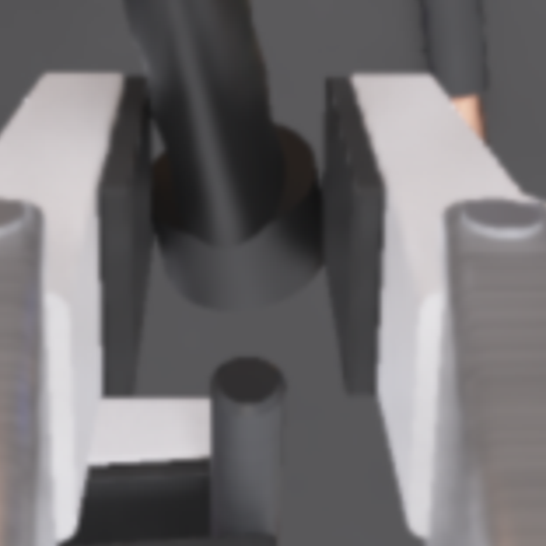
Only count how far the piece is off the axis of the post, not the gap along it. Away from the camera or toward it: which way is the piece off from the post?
away
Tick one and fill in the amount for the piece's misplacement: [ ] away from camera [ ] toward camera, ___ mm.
Away from camera, 4.6 mm
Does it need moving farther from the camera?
No.
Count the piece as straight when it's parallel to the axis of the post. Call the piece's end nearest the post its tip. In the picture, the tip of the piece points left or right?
right
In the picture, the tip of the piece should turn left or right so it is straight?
left
